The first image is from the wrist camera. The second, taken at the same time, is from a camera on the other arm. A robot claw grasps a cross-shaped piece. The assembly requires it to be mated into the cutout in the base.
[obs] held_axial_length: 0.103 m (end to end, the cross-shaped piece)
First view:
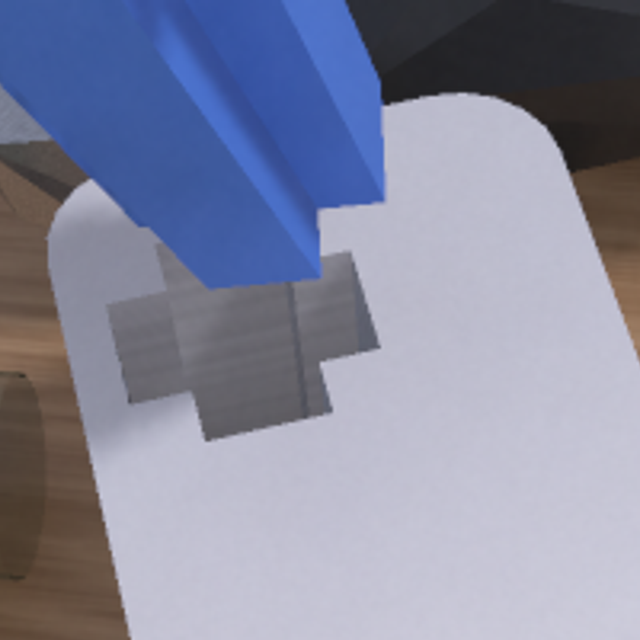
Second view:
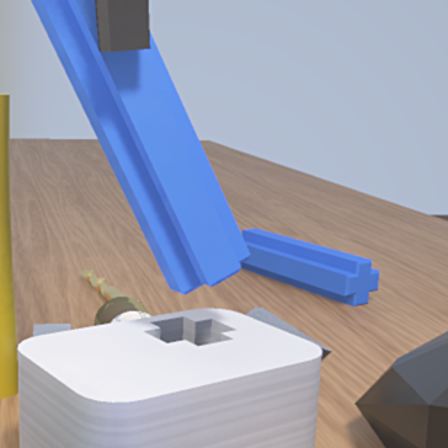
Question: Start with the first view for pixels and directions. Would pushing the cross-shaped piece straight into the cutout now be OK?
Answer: Not yet. Tilt the cross-shaped piece's tail end 11 degrees right and 24 degrees farther from the camera, pivoting on its tip. Turn it 14 degrees counterclockwise, as seen from its tail end. Shift the cross-shaped piece 4.5 mm left and 4.3 mm closer to the camera. Then slide it straight in.
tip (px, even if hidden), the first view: (261, 160)
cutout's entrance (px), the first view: (242, 326)
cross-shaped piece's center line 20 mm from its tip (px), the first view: (209, 84)
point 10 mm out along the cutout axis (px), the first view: (231, 261)
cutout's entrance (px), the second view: (190, 330)
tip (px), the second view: (211, 275)
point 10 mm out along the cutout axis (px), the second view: (191, 300)
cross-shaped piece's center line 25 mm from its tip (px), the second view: (178, 203)
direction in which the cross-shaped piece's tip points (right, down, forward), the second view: [0.42, 0.88, 0.23]
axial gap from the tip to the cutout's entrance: 18.8 mm
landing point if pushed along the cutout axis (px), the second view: (209, 332)
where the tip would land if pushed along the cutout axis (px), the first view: (278, 289)
